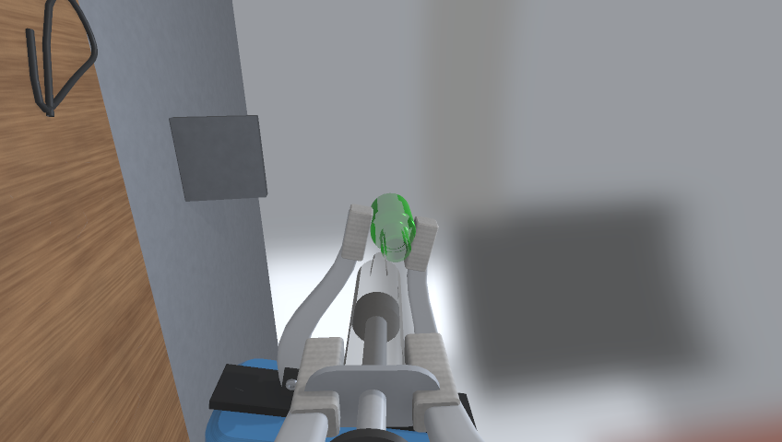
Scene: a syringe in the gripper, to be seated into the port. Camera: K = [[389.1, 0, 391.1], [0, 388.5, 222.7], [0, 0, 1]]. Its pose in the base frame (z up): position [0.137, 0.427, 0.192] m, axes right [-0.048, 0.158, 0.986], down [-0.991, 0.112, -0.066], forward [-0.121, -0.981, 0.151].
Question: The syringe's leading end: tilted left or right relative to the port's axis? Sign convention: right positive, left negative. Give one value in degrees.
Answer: 3
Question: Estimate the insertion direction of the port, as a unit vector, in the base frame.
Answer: [0.25, -0.96, 0.11]
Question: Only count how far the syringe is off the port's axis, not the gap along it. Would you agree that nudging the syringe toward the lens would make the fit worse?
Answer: No
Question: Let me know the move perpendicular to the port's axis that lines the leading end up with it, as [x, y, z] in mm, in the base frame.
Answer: [2.1, 1.2, 5.8]
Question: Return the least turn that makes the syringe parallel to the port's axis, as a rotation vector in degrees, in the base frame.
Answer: [3, 1, -1]
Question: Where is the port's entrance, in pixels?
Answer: (396, 249)
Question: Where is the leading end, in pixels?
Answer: (379, 258)
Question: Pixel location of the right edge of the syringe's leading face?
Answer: (386, 257)
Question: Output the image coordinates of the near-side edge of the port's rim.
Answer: (395, 238)
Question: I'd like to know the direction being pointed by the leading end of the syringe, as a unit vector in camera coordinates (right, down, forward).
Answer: [-0.01, -0.38, 0.92]
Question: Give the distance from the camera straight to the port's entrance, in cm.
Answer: 13.7 cm
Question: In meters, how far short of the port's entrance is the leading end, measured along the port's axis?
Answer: 0.0019 m
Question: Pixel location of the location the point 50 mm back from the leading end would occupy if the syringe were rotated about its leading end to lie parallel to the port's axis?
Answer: (386, 355)
